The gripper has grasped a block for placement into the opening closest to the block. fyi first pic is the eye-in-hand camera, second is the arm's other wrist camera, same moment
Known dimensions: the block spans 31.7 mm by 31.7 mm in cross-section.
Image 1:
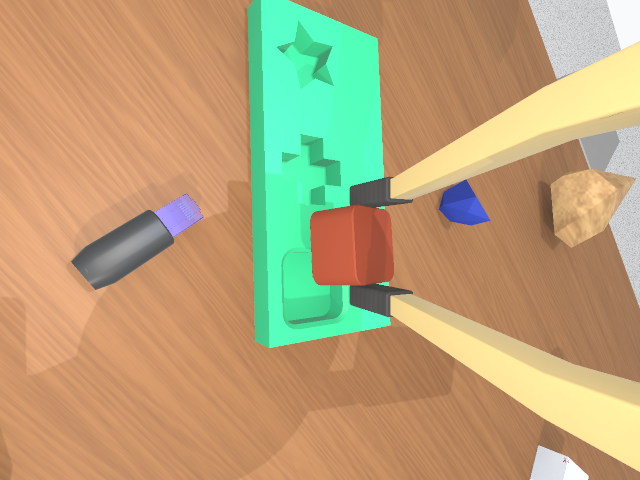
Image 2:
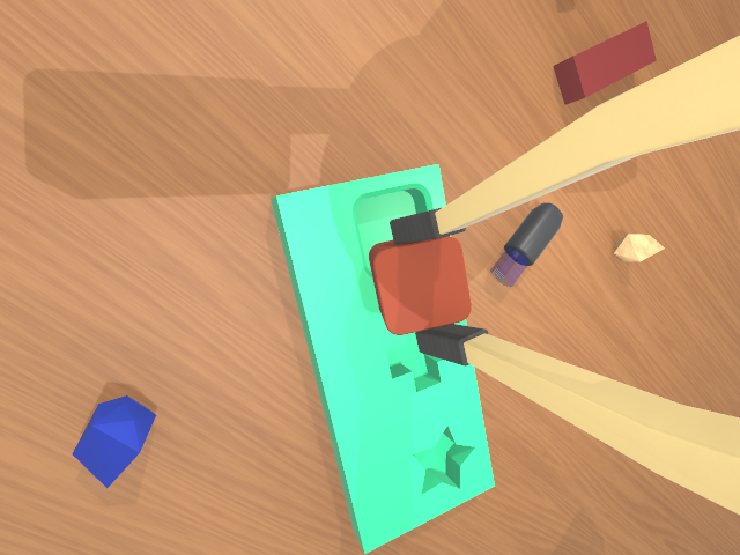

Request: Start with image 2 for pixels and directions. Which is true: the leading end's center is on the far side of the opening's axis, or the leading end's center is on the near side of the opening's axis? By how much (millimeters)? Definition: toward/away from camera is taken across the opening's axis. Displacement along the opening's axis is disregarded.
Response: far side, 3.3 mm
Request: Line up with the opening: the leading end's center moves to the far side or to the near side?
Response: near side
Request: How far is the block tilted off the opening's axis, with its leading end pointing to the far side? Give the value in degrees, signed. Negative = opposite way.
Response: 16.1
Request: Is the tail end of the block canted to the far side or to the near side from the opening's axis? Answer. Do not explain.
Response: near side
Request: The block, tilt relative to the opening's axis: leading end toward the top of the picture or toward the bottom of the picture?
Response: up
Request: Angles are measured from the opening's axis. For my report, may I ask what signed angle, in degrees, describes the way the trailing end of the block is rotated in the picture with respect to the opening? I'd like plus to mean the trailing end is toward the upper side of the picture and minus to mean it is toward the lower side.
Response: -6.6°
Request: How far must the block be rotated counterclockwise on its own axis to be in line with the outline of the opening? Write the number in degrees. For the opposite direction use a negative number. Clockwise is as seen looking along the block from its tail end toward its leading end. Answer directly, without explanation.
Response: 0.0
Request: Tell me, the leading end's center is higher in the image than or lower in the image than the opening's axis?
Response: lower
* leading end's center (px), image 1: [333, 248]
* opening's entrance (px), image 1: [316, 286]
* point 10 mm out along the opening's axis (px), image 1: [329, 287]
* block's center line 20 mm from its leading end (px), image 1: [371, 245]
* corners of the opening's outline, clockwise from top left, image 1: [284, 252], [343, 250], [345, 317], [286, 326]
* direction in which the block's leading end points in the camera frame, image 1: [-0.77, 0.08, 0.63]
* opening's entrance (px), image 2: [398, 231]
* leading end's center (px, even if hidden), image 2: [412, 275]
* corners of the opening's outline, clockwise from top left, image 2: [354, 200], [425, 185], [438, 259], [371, 279]
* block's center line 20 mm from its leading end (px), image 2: [422, 286]
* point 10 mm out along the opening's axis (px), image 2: [409, 231]
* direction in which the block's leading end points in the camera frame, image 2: [-0.07, -0.18, 0.98]
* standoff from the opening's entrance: 10.4 mm
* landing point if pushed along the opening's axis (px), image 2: [401, 273]
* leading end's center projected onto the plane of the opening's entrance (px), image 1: [320, 249]
